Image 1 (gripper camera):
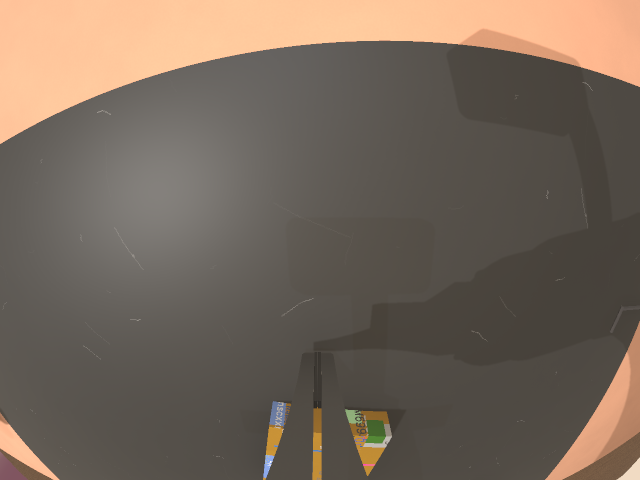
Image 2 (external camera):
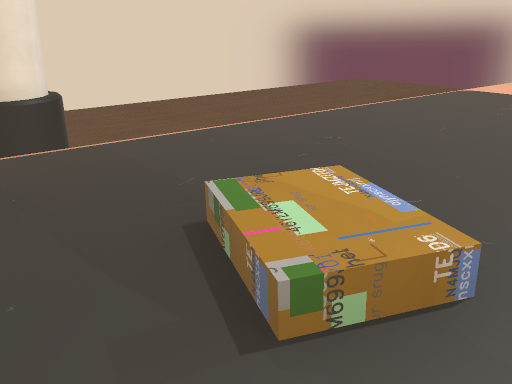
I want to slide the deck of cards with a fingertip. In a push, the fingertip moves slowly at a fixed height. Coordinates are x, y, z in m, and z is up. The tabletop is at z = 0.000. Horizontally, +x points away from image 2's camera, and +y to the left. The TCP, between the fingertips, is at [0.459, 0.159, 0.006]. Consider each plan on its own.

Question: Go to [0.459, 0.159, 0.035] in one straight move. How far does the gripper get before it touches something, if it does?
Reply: All the way

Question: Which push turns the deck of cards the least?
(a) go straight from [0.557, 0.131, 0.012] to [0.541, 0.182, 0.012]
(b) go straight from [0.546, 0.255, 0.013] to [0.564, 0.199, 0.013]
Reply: (a)

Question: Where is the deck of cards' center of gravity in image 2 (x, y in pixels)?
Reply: [317, 229]

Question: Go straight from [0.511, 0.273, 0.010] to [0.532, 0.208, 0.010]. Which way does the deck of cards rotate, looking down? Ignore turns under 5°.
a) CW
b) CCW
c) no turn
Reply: c

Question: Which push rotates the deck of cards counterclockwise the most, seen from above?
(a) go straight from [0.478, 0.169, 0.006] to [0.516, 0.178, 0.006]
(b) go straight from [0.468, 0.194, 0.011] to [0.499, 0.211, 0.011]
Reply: (a)

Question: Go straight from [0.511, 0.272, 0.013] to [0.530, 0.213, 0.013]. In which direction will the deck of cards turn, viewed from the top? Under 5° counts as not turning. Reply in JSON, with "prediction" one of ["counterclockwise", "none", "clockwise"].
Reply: {"prediction": "none"}
